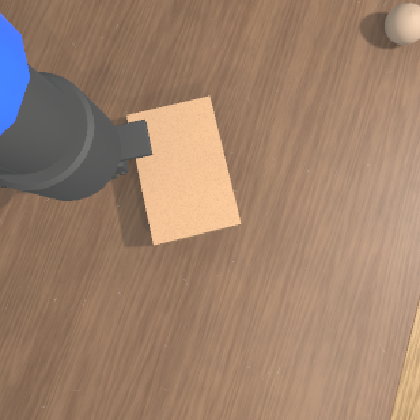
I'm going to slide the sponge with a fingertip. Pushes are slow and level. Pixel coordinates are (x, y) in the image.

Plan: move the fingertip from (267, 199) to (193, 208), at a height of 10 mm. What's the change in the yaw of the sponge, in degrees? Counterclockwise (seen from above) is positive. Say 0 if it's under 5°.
-35
